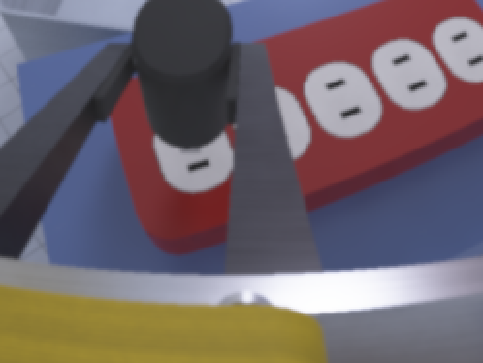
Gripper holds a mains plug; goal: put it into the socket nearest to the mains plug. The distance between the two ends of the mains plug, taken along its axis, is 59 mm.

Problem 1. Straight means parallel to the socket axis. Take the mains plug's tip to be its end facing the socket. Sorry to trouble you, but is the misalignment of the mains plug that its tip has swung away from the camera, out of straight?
Yes
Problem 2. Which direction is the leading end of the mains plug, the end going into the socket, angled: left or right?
left
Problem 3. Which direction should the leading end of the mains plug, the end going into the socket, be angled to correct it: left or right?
right
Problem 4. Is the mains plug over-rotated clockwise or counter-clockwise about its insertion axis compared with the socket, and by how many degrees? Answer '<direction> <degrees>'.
clockwise 20
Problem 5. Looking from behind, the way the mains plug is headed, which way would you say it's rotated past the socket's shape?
Clockwise.
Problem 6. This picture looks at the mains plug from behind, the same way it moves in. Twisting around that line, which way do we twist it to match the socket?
Counterclockwise.
